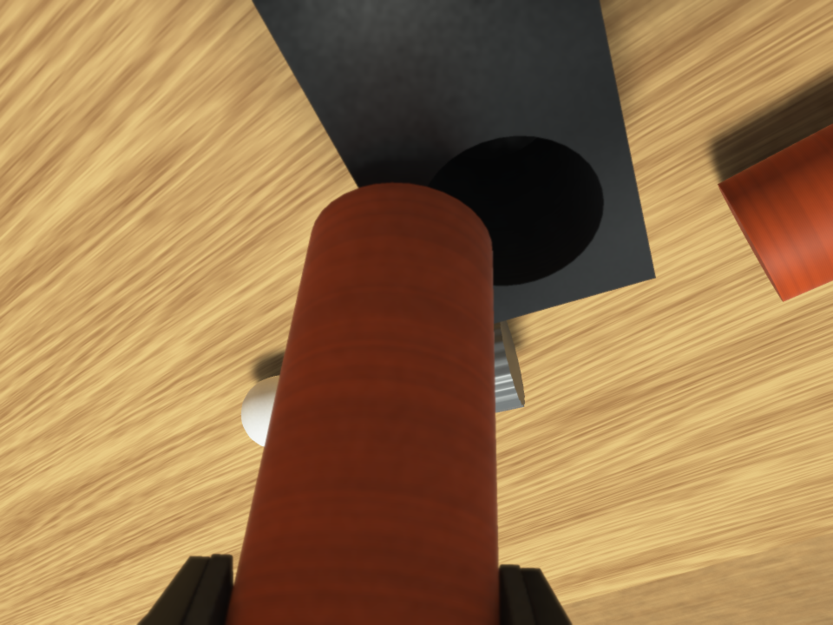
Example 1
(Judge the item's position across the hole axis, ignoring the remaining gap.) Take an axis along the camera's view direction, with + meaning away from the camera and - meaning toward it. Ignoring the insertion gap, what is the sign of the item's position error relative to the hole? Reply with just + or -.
+
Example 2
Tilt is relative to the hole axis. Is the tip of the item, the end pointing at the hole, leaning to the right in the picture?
Yes
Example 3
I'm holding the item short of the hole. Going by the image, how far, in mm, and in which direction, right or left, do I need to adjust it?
17.8 mm, right
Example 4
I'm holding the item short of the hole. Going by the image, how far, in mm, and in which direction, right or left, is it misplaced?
17.8 mm, left
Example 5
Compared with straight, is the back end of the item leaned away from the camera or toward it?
Away from the camera
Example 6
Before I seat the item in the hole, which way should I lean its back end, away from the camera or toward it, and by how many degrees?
Toward the camera, by 7.1 degrees.
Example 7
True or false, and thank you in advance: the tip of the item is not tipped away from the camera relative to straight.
True
